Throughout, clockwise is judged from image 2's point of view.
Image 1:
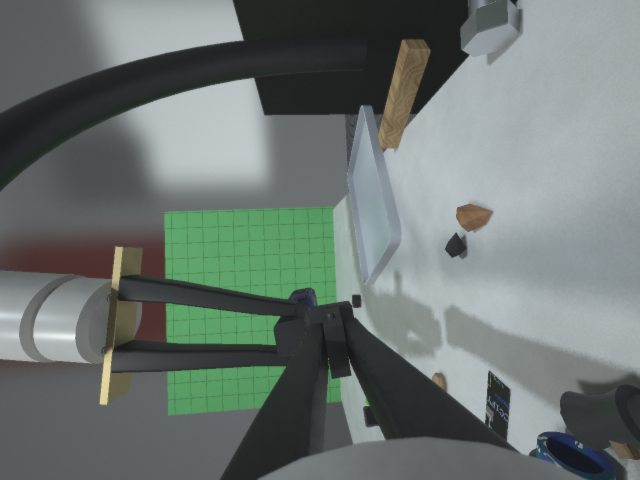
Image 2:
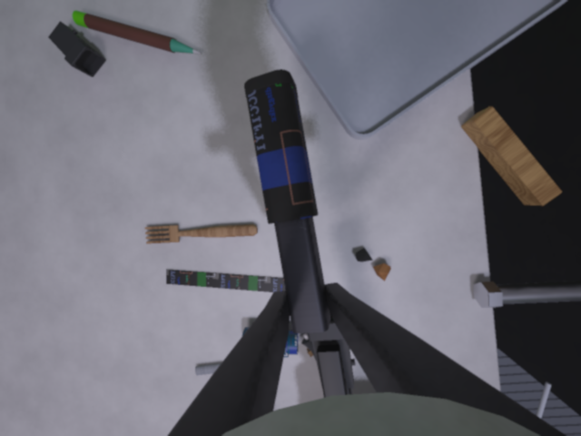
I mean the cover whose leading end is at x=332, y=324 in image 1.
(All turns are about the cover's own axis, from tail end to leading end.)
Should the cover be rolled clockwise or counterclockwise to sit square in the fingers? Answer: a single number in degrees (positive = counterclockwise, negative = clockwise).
0.0
